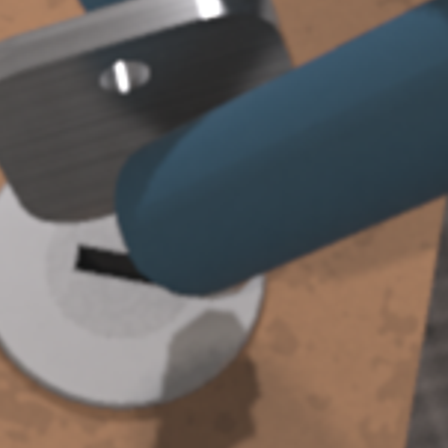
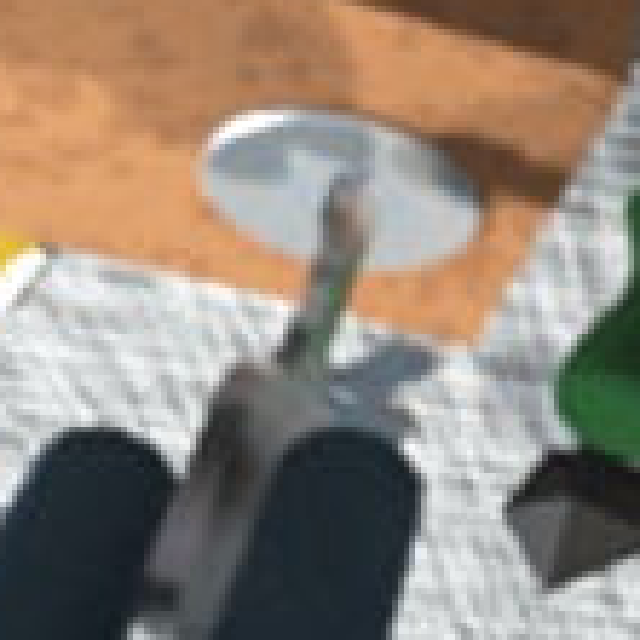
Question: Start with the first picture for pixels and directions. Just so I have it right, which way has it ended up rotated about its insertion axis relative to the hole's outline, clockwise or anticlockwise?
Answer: Anticlockwise
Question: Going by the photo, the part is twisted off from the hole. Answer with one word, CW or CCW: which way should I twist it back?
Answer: CW
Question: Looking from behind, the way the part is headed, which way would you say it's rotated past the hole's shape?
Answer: Counterclockwise.
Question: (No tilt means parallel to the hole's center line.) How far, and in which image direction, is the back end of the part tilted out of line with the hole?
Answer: 19.5° to the left
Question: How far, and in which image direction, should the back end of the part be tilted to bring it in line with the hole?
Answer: 19.5° to the right
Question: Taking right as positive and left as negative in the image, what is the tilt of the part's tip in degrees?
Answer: 19.5°
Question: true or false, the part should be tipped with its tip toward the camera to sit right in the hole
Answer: false
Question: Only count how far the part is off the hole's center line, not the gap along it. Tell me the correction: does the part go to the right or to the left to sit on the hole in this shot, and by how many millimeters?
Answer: To the left, 9.8 millimeters
